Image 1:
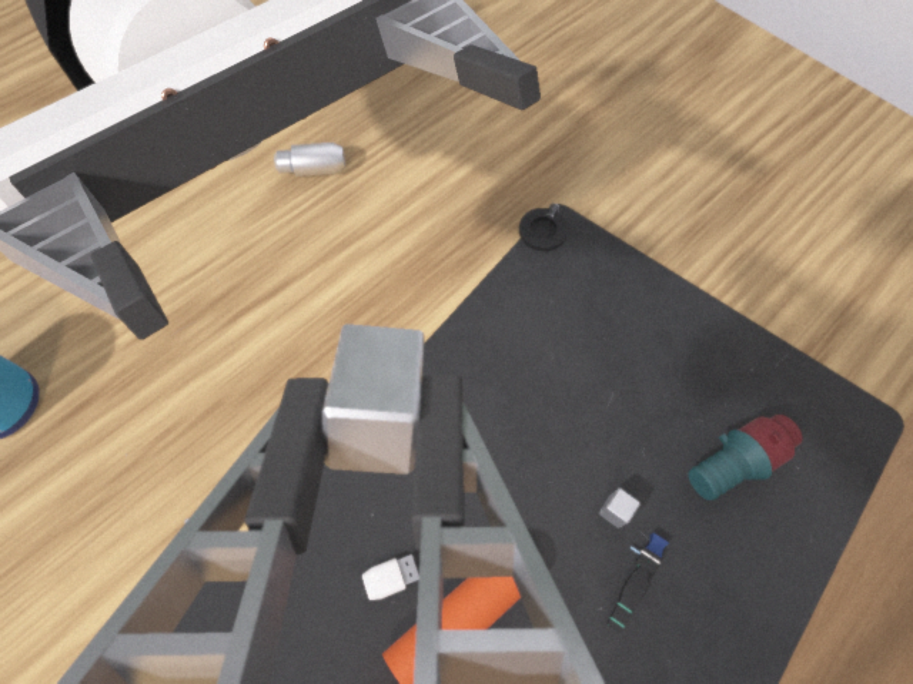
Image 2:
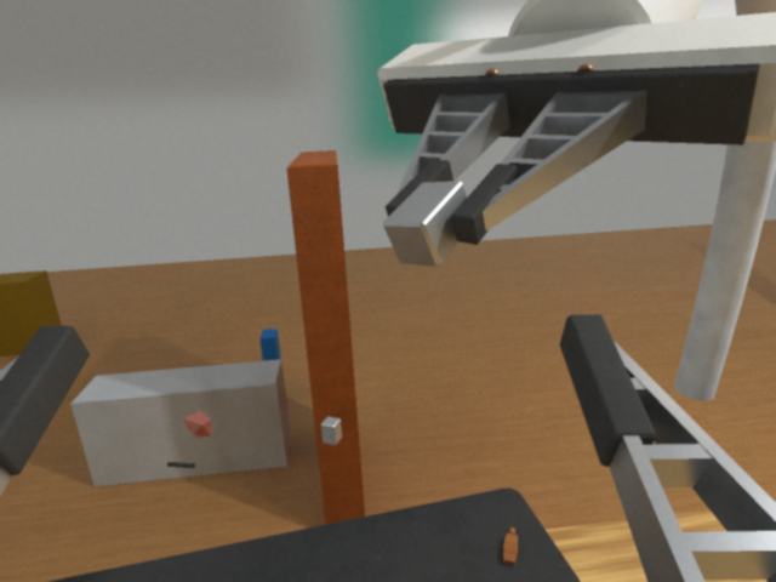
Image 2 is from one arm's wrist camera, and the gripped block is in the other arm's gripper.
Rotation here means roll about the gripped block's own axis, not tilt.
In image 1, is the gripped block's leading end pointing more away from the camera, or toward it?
away

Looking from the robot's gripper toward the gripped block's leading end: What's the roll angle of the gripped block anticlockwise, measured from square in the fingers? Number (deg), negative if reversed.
-8

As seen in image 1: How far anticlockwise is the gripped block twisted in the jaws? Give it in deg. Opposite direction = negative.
-8

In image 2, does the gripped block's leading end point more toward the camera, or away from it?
toward
